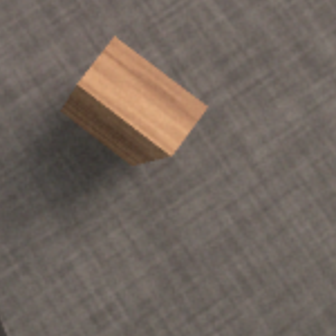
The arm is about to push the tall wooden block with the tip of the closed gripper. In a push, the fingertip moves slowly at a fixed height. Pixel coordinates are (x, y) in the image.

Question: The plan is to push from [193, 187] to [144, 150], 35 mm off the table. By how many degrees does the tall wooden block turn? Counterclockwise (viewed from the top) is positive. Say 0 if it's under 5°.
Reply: -10
